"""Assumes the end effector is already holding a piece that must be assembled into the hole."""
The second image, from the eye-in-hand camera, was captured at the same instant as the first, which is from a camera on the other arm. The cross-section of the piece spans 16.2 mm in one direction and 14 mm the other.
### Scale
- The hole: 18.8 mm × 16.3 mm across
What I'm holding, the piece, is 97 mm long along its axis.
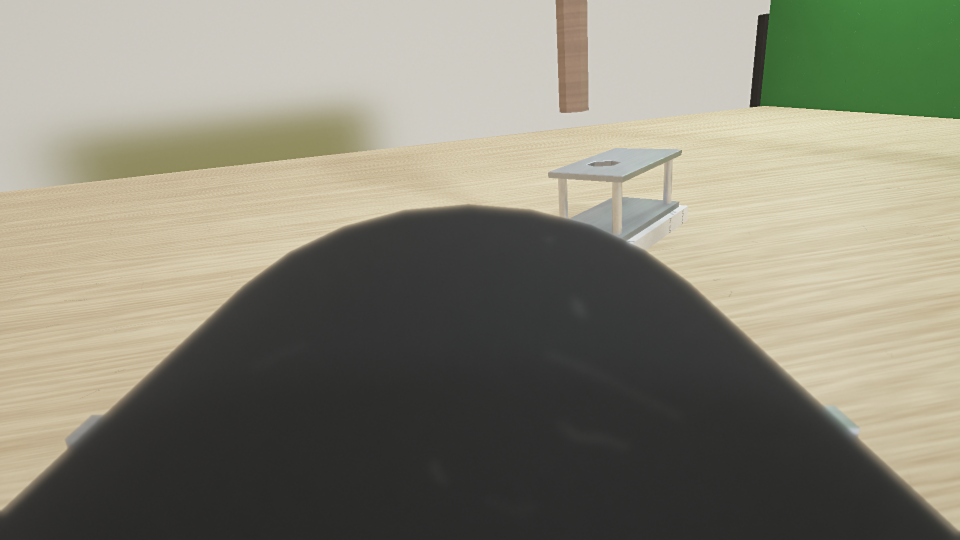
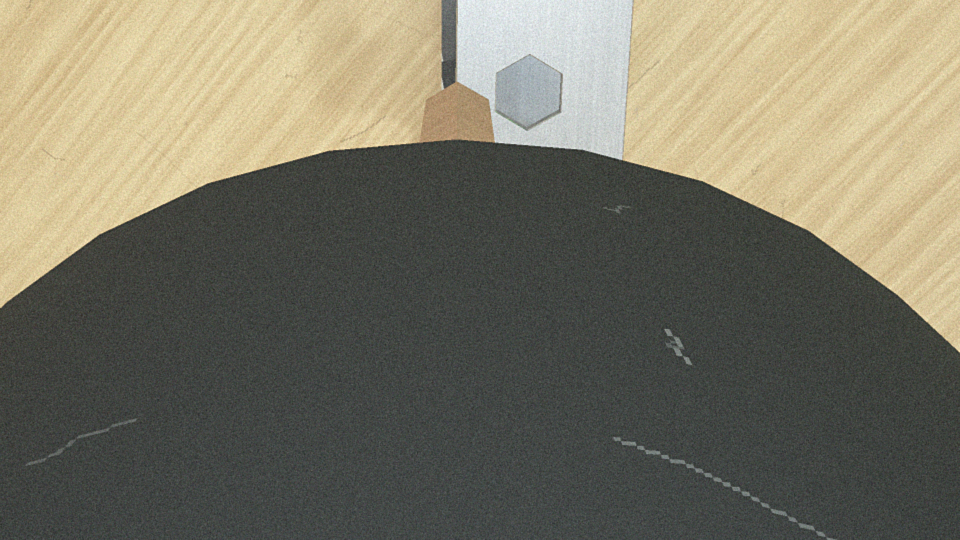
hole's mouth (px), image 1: [603, 163]
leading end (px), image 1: [574, 111]
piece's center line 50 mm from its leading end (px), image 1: [571, 12]
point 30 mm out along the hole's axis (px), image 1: [603, 107]
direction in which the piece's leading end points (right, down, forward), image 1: [0.09, 0.93, 0.36]
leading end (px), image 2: [457, 117]
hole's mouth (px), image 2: [528, 93]
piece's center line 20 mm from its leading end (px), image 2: [457, 138]
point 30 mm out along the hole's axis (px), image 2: [537, 118]
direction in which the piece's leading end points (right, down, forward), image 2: [-0.02, -0.35, 0.94]
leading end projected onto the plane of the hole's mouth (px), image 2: [457, 93]
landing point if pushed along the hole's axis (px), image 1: [575, 162]

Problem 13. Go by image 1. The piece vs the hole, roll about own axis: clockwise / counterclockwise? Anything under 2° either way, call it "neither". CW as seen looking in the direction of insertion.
neither

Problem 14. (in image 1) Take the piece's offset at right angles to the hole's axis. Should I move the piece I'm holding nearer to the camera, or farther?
I should move it nearer.

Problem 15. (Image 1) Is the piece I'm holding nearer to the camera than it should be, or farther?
It's farther than it should be.

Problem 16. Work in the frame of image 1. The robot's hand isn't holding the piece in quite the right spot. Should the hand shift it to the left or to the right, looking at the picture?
It should shift it to the right.
